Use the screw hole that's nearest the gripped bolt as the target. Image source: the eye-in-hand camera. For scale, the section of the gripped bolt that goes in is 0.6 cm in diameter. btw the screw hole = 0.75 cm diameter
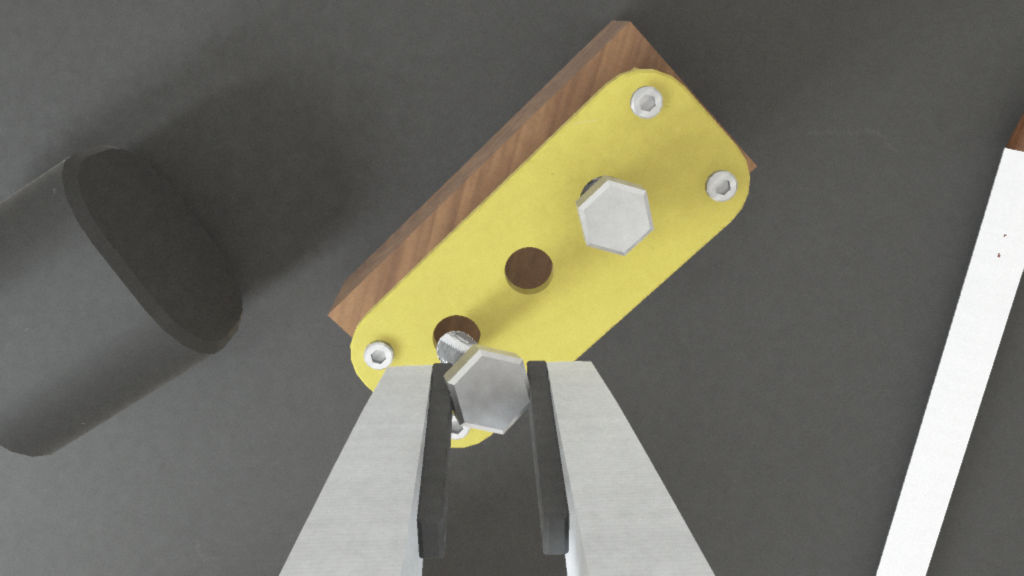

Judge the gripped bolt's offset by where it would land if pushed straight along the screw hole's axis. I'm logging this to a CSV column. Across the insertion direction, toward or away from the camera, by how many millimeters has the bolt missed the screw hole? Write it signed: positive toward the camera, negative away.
-0.9
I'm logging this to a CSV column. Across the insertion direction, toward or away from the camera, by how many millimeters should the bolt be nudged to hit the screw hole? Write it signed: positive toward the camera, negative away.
0.9
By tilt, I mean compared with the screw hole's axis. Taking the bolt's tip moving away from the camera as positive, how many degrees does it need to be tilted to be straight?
-12°
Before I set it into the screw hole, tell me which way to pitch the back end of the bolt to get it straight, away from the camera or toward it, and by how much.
Away from the camera by 12°
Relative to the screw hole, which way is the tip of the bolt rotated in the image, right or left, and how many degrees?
Left, 9 degrees
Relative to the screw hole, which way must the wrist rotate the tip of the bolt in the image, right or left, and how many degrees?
Right, 9 degrees
